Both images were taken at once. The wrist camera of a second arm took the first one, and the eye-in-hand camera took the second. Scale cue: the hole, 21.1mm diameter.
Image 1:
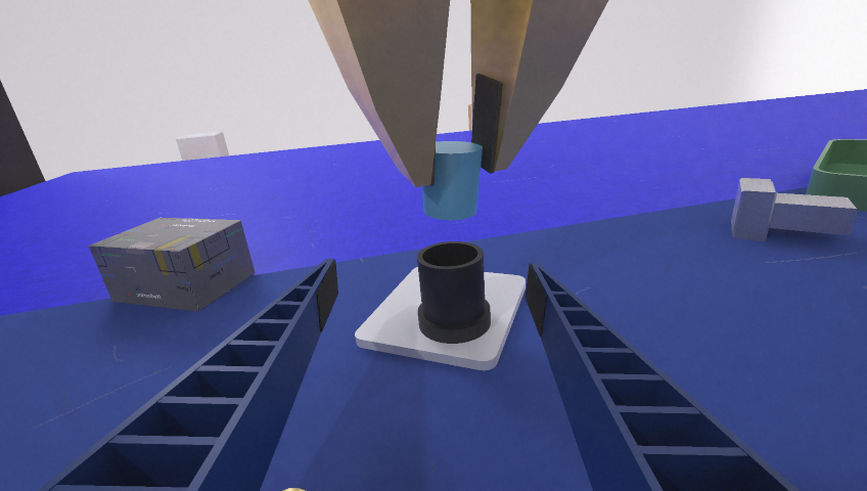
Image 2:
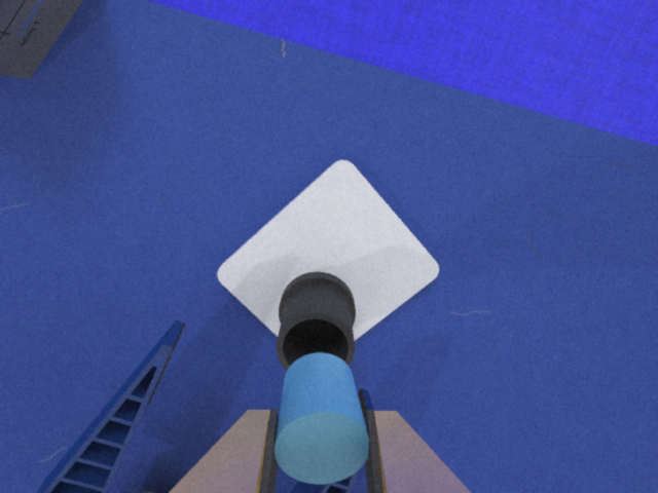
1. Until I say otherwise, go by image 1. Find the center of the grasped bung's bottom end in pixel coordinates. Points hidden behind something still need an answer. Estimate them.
(450,210)
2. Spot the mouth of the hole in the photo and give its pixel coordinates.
(449,254)
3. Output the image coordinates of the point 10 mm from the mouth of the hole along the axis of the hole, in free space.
(448,229)
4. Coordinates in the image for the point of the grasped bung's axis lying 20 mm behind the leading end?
(450,156)
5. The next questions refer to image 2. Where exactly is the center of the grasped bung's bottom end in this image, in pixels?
(318,381)
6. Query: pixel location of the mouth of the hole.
(315,348)
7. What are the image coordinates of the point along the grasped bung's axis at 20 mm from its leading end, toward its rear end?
(321,438)
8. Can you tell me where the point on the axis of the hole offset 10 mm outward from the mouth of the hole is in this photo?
(314,366)
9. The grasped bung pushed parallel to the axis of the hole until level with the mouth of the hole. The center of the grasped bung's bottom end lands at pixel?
(319,348)
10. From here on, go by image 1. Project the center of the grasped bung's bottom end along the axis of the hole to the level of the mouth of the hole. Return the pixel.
(452,253)
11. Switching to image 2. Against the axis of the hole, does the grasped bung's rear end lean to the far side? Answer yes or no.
yes
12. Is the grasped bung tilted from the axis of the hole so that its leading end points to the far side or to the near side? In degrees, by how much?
near side, 2.9 deg
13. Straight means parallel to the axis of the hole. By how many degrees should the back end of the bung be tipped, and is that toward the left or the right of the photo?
3.2°, toward the left.
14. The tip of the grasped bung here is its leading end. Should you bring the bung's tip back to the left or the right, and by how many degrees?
The right, 3.2°
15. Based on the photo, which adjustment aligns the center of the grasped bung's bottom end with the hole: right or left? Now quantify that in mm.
left, 1.3 mm
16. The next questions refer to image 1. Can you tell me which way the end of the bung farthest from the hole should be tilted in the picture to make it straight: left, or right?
Left
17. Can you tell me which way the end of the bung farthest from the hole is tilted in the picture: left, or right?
Right
